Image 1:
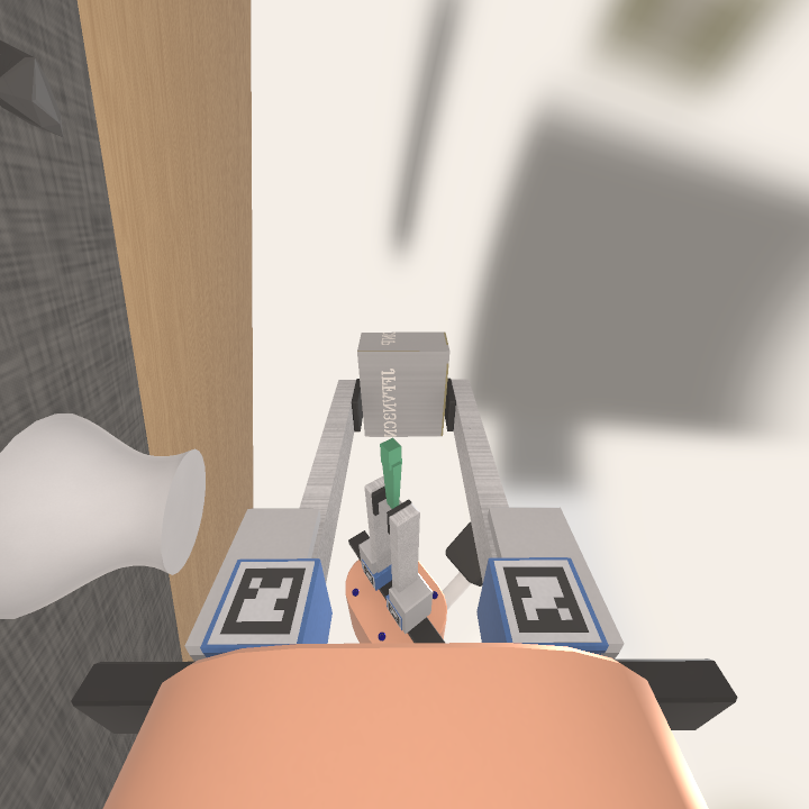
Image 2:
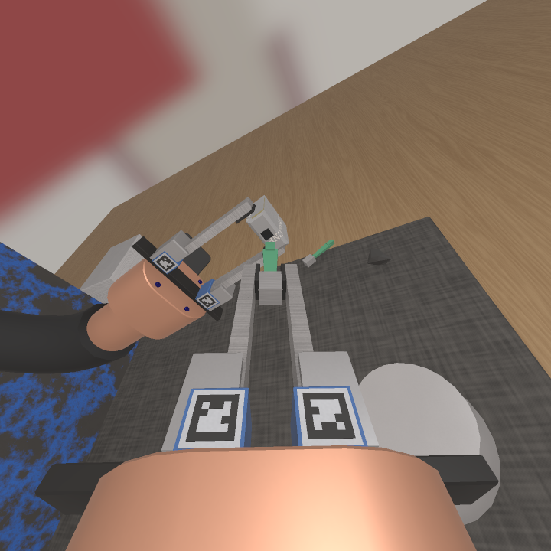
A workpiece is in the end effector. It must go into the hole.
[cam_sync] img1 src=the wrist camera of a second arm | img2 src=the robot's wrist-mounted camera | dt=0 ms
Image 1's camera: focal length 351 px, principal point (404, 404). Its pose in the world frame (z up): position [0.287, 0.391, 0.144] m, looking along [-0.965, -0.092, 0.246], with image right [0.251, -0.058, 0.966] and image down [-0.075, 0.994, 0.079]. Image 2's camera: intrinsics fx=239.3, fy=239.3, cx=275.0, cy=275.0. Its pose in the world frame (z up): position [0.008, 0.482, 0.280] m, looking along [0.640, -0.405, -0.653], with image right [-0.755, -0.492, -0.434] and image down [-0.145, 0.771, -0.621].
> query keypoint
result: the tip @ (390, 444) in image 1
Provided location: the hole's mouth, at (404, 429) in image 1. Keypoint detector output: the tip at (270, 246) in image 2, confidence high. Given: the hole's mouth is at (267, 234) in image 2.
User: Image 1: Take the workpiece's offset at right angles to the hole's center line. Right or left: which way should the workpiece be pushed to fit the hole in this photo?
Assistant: It should be pushed to the right.
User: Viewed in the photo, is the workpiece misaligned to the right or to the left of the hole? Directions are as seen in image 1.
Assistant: Left
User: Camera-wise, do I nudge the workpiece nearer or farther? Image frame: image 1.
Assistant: farther
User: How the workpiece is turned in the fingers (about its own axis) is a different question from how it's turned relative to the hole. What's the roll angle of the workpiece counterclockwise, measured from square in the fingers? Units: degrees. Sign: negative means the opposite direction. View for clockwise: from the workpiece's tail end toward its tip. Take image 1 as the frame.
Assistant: 0
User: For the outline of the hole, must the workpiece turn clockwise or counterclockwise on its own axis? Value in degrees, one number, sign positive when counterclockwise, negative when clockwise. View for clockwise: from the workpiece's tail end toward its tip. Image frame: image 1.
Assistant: 36
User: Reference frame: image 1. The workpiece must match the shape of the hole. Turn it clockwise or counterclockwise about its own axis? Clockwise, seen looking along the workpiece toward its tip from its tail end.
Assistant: Counterclockwise
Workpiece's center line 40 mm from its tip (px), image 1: (392, 500)
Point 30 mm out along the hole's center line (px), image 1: (404, 474)
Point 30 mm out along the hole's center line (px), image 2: (266, 252)
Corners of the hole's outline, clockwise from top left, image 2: (260, 233), (268, 227), (273, 235), (266, 240)
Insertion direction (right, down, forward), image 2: [-0.02, -0.53, 0.85]
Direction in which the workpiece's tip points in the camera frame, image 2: [-0.02, -0.53, 0.85]
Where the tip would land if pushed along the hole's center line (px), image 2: (270, 241)
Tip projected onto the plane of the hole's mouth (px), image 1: (390, 431)
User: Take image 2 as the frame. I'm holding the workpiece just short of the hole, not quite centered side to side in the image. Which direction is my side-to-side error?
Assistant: Rightward.
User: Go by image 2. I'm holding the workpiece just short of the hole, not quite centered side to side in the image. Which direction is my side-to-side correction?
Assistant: Leftward.
